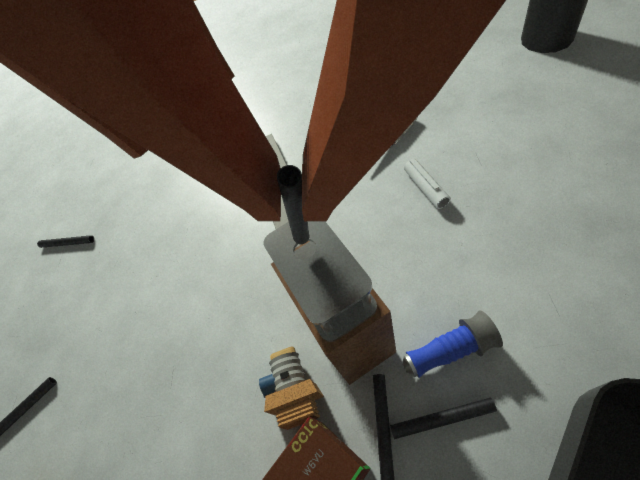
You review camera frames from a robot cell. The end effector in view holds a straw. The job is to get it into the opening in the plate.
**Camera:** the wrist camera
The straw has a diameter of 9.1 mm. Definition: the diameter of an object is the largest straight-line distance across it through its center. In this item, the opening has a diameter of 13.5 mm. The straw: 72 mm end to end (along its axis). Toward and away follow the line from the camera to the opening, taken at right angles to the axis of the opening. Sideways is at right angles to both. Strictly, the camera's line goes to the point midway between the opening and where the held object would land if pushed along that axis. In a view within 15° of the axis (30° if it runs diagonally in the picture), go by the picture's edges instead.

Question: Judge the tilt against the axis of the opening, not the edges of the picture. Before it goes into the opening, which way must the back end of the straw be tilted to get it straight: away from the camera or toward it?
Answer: The back end must be tilted 19° away from the camera.

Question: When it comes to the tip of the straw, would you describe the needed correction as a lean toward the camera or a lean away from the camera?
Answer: Toward

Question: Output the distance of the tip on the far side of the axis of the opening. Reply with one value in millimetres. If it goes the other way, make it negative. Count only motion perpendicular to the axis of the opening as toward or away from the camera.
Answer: 2.9

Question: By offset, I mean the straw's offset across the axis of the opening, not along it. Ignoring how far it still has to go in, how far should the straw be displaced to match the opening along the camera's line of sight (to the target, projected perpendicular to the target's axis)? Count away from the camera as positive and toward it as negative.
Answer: -2.9 mm

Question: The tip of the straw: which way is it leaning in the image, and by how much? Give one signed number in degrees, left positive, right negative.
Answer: 4°

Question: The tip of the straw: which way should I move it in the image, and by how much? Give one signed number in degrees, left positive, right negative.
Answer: -4°
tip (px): (301, 236)
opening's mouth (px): (304, 248)
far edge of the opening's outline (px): (300, 239)
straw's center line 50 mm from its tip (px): (294, 200)
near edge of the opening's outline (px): (309, 257)
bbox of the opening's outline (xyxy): [293, 238, 316, 259]
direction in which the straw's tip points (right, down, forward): [0.01, 0.29, 0.96]
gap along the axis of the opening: 7.9 mm
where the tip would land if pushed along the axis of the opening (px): (304, 243)
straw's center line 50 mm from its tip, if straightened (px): (271, 175)
